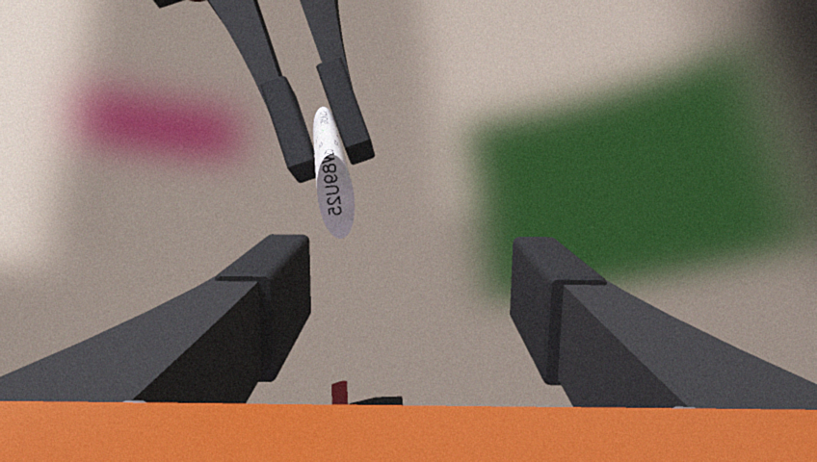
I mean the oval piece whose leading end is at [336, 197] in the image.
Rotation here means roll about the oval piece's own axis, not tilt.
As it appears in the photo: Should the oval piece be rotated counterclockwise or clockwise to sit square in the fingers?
counterclockwise
